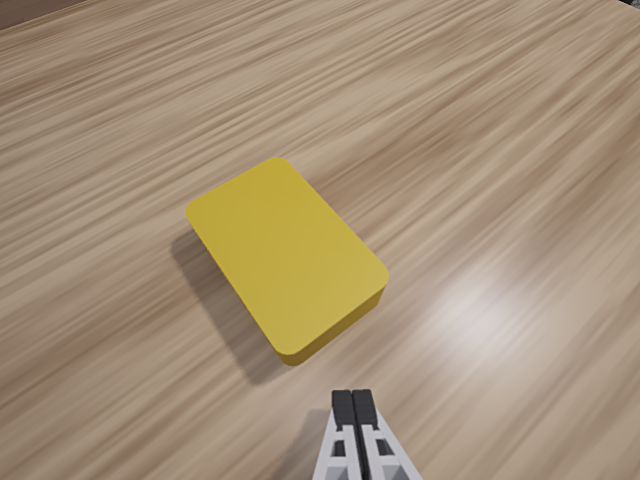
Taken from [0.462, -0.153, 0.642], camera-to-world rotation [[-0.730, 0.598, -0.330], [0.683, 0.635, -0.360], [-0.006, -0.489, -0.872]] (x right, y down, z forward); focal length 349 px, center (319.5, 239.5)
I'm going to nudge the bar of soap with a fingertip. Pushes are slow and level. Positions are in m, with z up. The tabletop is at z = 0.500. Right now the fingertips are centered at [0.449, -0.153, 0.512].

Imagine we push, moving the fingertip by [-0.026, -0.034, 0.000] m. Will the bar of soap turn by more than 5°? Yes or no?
Yes

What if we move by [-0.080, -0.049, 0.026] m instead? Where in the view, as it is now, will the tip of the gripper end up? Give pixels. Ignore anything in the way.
[409, 150]

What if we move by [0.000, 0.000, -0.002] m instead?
[350, 405]
